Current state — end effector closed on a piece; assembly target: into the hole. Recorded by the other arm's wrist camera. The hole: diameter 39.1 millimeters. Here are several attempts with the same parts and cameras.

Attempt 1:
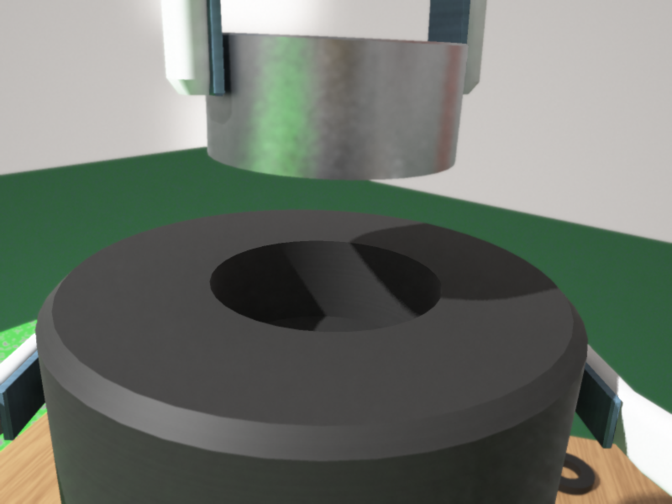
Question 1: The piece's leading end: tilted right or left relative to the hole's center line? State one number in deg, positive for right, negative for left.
0

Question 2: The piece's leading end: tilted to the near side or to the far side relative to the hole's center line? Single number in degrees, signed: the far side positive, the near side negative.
0
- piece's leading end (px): (331, 152)
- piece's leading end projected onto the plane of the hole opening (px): (327, 277)
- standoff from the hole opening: 21.4 mm

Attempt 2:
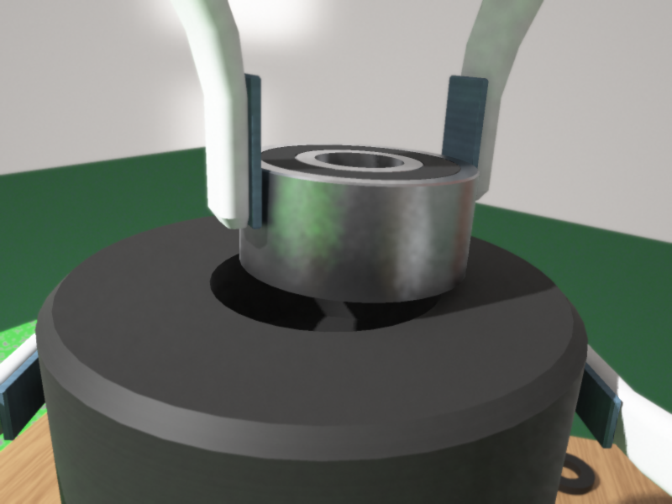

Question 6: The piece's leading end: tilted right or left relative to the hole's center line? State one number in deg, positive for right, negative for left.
-1

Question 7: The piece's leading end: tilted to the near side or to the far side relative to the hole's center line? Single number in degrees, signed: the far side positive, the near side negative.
-2
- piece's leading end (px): (352, 257)
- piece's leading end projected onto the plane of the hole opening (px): (351, 274)
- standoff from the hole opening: 3.1 mm

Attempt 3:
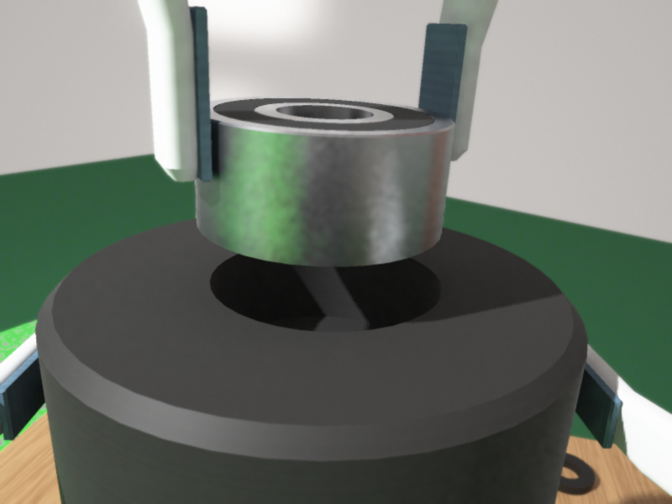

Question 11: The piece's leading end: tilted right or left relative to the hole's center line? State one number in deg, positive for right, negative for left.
-1

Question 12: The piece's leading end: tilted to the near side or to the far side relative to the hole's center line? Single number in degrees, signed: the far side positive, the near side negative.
1
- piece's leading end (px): (320, 219)
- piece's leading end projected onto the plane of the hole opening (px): (318, 283)
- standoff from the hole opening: 11.1 mm

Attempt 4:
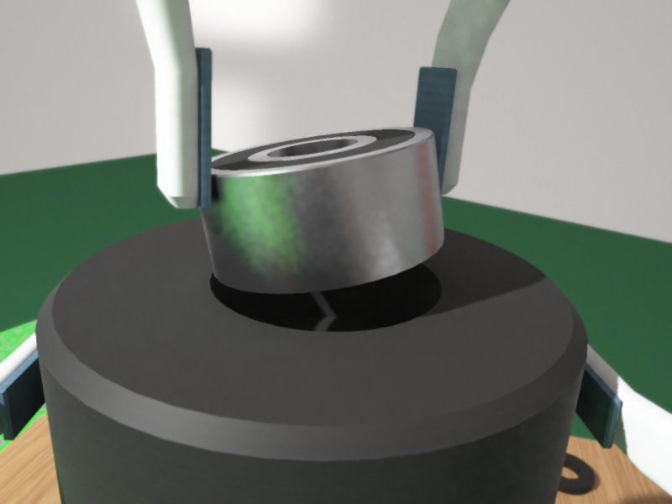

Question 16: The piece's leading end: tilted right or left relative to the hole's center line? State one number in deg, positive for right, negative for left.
11

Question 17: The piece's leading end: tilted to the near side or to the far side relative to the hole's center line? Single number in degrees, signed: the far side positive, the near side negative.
-2
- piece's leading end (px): (328, 248)
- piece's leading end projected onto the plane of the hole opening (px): (327, 277)
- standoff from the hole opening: 5.3 mm

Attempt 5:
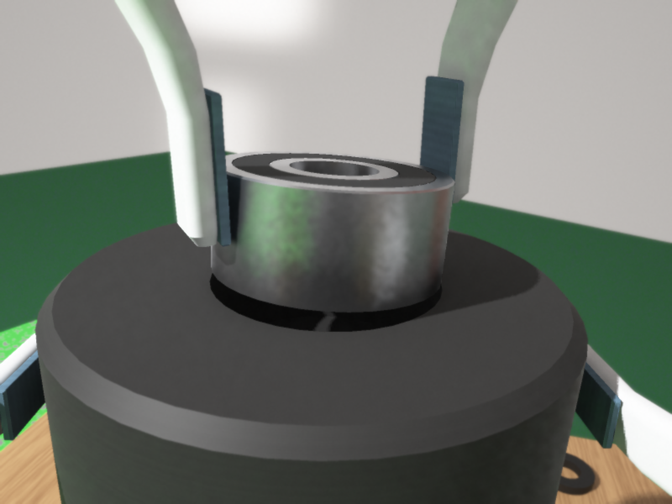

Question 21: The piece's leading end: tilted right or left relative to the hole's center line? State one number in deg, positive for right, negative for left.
-2

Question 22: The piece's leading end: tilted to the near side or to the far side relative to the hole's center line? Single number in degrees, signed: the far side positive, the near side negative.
-3
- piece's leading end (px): (327, 267)
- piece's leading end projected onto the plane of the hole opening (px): (326, 277)
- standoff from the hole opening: 1.9 mm

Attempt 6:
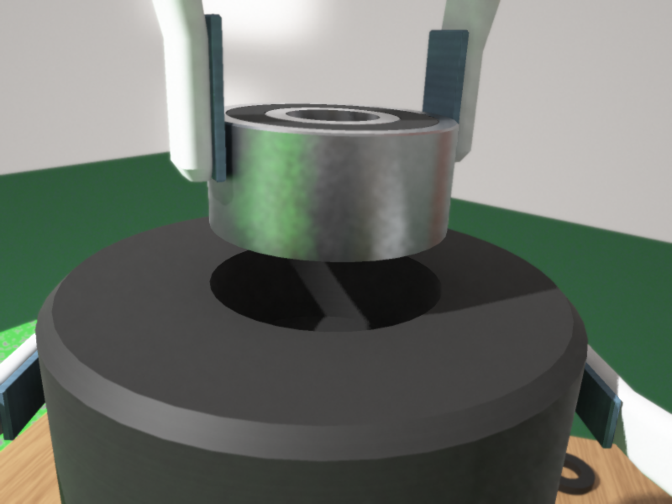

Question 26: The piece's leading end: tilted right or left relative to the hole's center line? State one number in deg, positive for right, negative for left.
0

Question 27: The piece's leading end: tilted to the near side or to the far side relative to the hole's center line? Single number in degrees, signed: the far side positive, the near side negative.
0
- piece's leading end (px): (328, 220)
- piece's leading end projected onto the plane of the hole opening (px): (326, 277)
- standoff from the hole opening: 10.3 mm

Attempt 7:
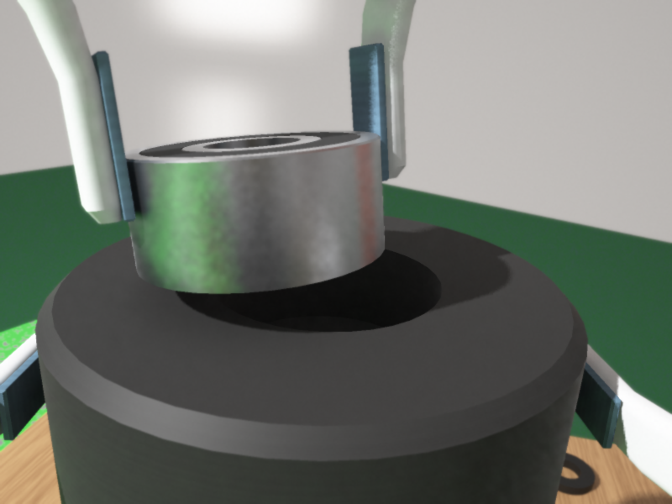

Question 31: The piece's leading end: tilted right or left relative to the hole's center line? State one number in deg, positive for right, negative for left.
6

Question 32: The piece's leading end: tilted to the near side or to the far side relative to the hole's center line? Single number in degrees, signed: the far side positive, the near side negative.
-4
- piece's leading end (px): (263, 250)
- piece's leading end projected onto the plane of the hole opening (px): (263, 287)
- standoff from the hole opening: 6.3 mm
